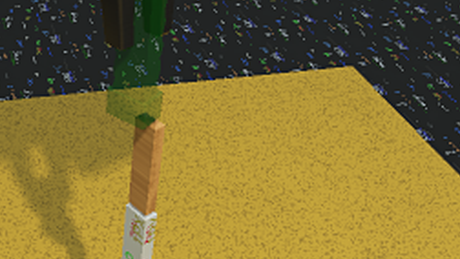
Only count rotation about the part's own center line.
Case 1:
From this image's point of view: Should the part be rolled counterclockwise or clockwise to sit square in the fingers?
clockwise

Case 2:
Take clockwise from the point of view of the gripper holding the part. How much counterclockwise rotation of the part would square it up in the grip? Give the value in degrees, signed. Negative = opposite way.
-13

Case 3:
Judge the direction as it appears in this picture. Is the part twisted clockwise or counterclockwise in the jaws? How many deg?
13 degrees counterclockwise
